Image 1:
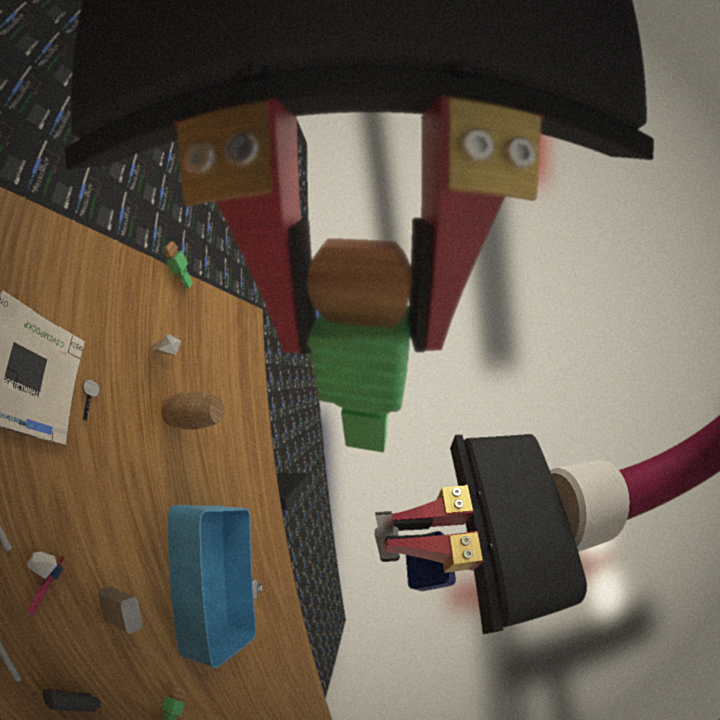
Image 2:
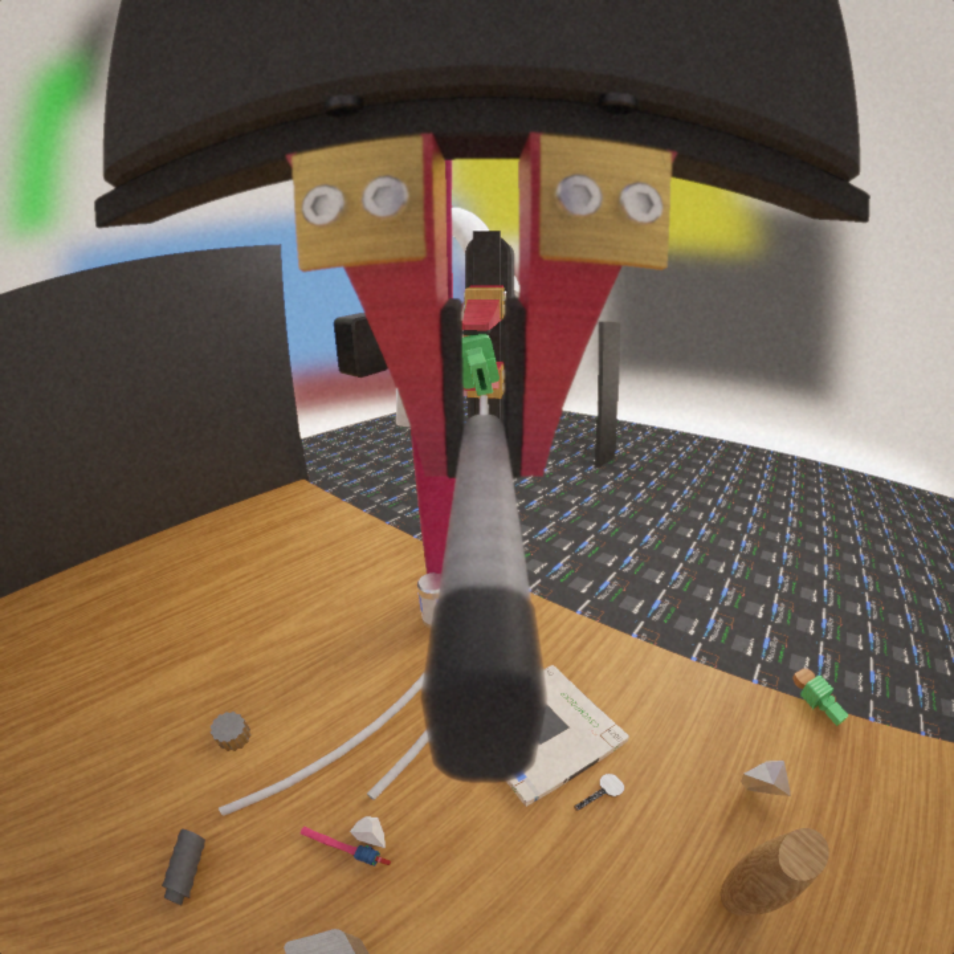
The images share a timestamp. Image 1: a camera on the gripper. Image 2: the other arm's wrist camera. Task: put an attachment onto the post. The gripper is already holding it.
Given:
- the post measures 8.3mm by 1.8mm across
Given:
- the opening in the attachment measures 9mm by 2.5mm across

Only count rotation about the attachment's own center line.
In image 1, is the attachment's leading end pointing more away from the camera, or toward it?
away
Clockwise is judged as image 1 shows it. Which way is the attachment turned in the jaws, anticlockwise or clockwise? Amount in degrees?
12.6° clockwise
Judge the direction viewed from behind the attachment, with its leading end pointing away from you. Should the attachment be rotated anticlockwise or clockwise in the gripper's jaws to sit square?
anticlockwise
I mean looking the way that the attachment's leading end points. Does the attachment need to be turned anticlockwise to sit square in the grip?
yes
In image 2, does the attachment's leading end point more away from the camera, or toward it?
toward
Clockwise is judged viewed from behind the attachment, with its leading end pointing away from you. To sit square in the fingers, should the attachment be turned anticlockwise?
yes
